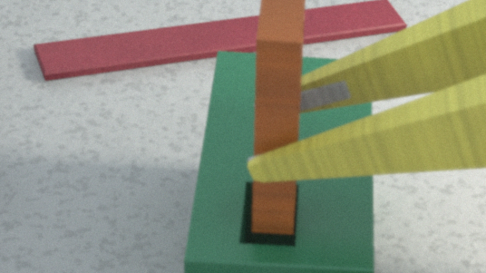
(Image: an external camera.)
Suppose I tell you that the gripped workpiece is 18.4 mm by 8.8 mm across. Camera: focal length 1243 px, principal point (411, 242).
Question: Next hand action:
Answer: It's lined up and straight, so guide it straight in.
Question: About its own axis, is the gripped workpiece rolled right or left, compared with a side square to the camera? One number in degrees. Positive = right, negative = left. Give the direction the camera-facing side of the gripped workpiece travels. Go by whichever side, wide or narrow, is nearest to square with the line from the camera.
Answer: -1.6
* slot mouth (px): (270, 213)
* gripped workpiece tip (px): (274, 206)
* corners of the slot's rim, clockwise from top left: (246, 181), (299, 184), (295, 246), (239, 243)
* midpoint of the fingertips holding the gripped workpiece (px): (254, 139)
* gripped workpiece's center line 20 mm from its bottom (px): (277, 133)
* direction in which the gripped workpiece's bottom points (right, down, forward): [-0.10, 0.75, 0.65]
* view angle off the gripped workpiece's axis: 50.7°
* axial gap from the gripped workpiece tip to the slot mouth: 2 mm
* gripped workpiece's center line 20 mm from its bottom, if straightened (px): (277, 133)
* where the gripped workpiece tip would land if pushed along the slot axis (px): (274, 213)
